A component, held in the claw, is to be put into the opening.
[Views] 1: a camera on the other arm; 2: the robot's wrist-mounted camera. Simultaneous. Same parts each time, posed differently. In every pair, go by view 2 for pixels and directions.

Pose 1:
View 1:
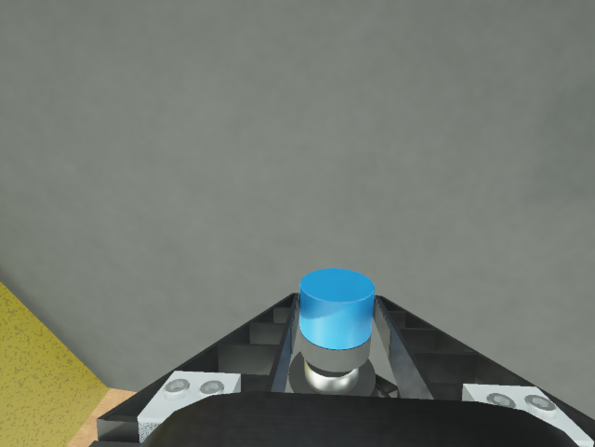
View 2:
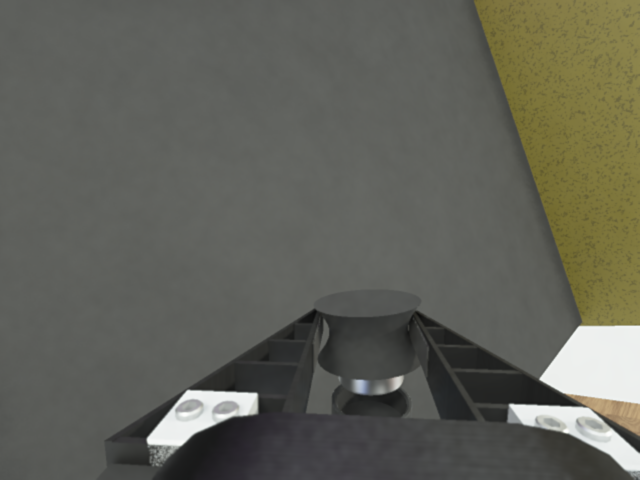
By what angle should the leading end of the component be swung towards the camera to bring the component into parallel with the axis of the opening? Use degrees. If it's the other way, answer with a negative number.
-3.5
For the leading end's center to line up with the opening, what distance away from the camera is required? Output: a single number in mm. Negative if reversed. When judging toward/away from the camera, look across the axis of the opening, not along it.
-2.9
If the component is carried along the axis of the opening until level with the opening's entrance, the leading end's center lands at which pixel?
(370, 394)

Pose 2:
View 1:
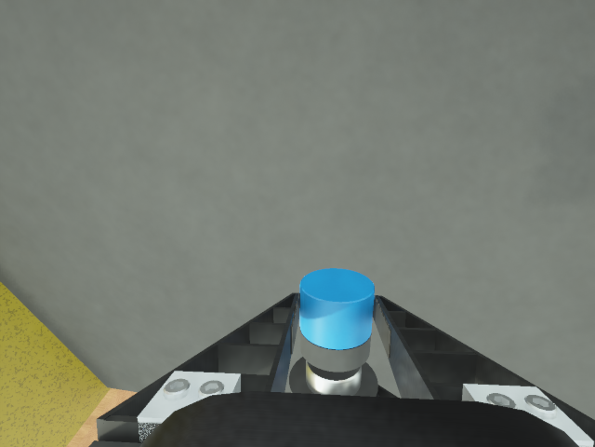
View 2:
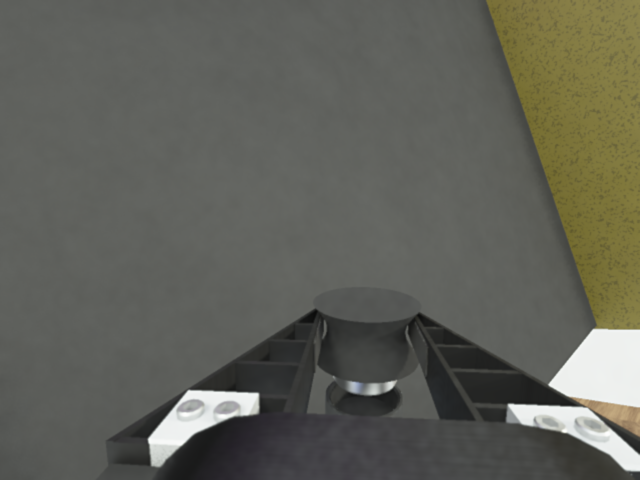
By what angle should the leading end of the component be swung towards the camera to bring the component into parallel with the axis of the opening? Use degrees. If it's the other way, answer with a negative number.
+0.3
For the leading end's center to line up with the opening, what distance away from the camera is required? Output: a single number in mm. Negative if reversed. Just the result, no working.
0.0
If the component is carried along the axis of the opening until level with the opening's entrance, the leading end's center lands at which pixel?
(364, 393)

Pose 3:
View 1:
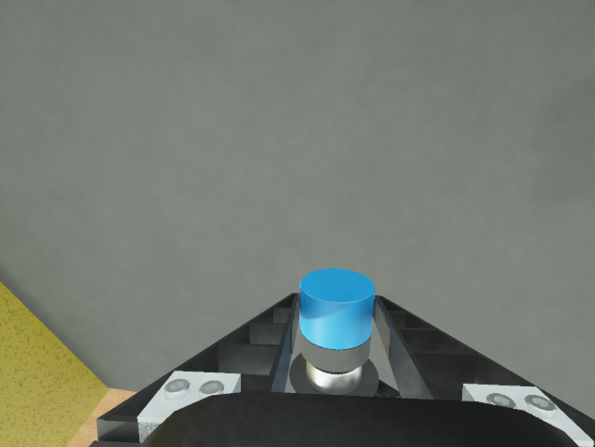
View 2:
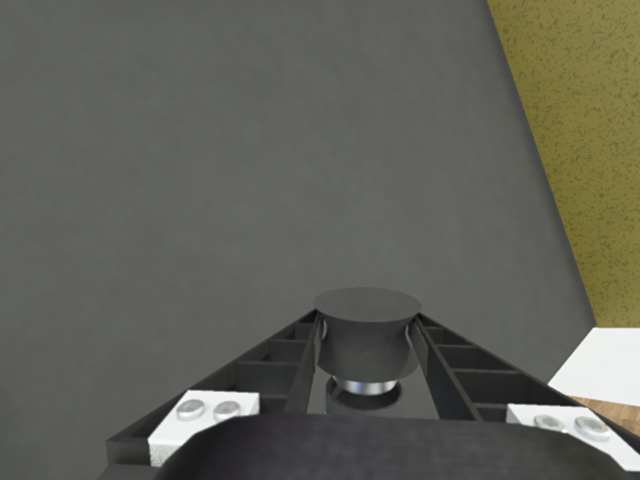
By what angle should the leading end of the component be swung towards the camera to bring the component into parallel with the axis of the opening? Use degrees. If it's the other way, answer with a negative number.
0.0
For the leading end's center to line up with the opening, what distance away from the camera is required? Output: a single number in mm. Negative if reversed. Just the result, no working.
0.0
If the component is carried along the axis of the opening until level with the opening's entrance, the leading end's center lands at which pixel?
(364, 386)
